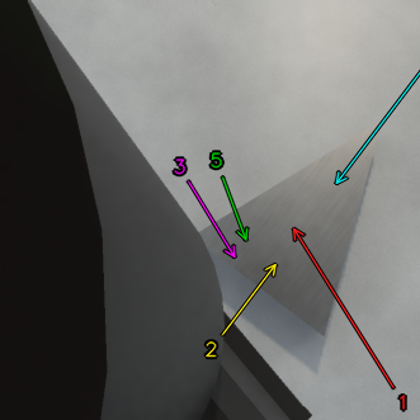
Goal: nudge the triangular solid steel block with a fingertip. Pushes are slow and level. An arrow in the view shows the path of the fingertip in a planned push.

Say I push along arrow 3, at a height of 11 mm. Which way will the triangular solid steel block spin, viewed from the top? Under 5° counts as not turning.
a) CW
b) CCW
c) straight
b

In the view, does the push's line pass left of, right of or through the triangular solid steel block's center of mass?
Left of it

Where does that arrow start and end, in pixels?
From [188, 181] to [234, 256]
